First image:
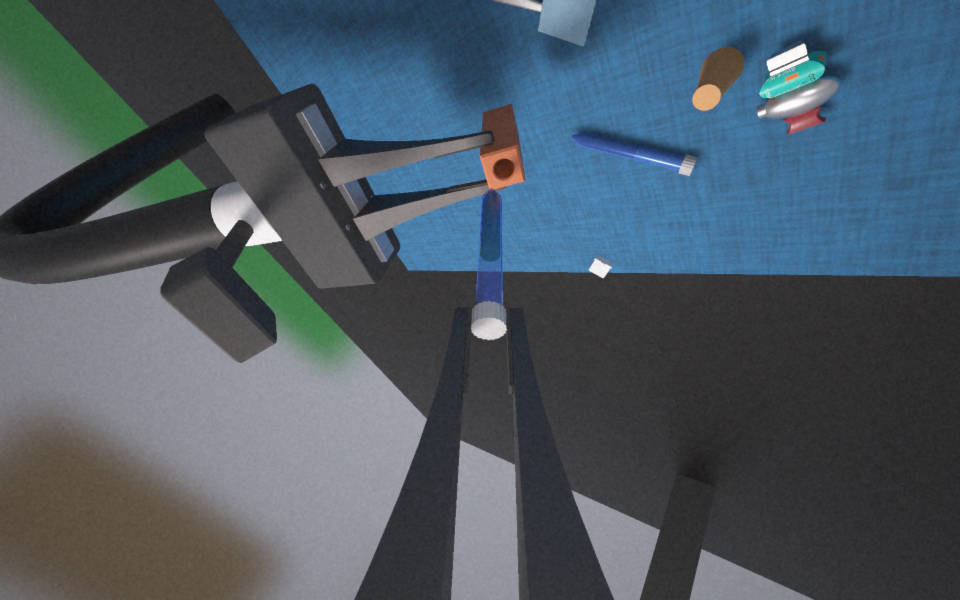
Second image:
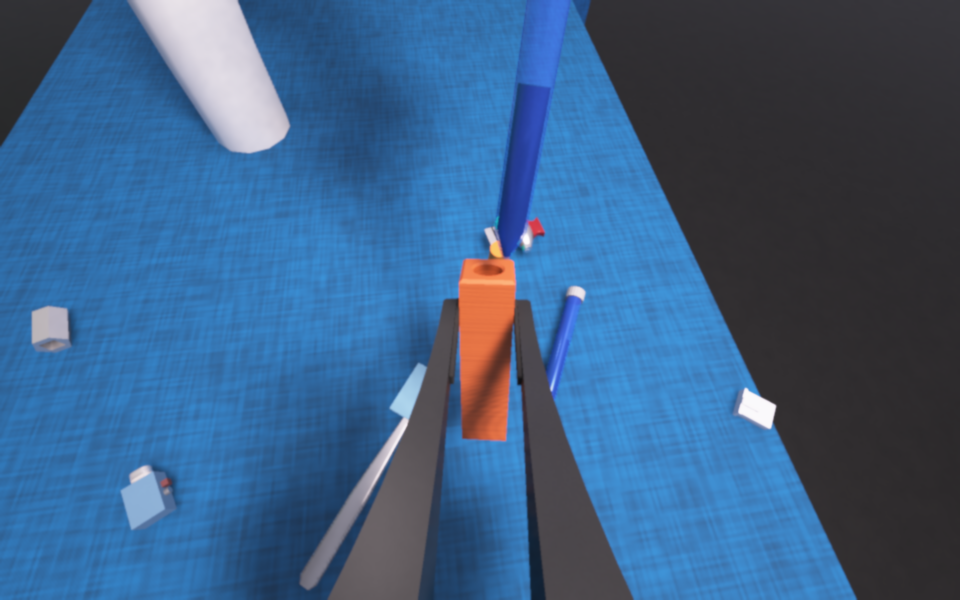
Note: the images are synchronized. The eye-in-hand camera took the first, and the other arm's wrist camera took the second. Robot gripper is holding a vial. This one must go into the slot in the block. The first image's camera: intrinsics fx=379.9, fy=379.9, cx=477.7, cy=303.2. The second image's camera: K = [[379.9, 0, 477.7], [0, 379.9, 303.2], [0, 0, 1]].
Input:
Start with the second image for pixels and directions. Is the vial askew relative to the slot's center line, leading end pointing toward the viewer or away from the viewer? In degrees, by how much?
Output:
2 degrees away

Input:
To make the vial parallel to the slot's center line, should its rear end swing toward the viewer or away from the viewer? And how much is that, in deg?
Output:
2 degrees away

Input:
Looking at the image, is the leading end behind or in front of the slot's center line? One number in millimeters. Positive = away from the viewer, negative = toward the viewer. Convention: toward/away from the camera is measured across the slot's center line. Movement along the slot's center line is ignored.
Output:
-9.5

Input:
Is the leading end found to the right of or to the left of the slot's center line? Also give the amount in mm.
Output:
7.0 mm right

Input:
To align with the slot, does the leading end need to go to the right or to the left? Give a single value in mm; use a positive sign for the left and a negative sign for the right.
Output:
7.0

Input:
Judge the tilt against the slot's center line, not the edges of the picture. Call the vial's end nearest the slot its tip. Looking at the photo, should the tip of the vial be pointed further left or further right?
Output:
It should be pointed further right.

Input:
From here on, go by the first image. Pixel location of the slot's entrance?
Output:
(504, 169)

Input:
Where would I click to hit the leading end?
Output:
(491, 190)

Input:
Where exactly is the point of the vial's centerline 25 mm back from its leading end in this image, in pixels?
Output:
(491, 214)

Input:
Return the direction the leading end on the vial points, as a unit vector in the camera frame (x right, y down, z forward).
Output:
[0.04, -0.74, 0.67]

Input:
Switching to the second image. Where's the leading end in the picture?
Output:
(505, 257)

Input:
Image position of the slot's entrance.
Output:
(488, 268)

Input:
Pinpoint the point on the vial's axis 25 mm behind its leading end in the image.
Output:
(516, 194)

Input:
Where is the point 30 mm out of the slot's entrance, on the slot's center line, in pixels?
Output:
(489, 197)

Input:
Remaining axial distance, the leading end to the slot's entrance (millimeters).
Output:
9.1 mm

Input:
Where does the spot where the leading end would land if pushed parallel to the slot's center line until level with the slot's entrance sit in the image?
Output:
(504, 278)

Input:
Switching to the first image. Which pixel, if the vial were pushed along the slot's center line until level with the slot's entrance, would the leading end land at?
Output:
(491, 183)
